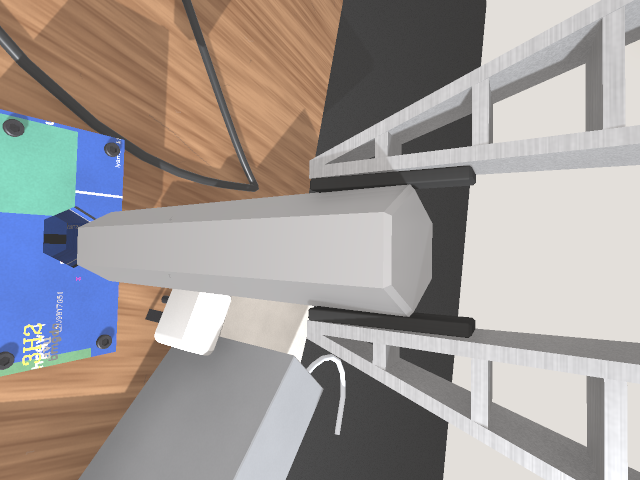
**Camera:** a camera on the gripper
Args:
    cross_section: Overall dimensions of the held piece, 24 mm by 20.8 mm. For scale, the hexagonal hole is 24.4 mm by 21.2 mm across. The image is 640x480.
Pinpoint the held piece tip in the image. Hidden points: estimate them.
(109, 246)

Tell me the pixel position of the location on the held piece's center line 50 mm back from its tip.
(198, 247)

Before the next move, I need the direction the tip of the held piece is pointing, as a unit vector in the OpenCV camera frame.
[-0.81, 0.00, 0.58]

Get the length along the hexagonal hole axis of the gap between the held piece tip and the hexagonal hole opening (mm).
27.9 mm

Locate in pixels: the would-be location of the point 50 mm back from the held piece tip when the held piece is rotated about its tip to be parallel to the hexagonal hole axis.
(201, 252)

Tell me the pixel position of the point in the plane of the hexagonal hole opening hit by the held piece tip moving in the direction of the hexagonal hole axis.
(72, 243)

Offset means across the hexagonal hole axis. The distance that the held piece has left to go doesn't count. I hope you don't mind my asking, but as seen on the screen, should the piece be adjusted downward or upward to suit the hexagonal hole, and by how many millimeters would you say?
Upward, 2.7 mm

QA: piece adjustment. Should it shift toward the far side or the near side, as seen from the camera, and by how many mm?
Far side, 0.6 mm

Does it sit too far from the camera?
No.

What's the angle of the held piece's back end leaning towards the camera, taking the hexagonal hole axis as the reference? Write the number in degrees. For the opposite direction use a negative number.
1.3

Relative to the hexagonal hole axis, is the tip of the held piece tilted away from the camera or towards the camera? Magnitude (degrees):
away, 1.3 degrees

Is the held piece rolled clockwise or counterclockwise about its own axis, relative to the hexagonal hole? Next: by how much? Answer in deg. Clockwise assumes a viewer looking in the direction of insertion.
0.0 degrees

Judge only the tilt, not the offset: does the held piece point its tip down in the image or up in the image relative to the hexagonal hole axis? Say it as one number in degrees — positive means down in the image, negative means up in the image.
1.6

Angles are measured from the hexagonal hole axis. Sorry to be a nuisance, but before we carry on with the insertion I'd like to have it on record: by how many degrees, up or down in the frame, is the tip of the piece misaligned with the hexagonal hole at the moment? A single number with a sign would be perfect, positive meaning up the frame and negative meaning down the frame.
-1.6°
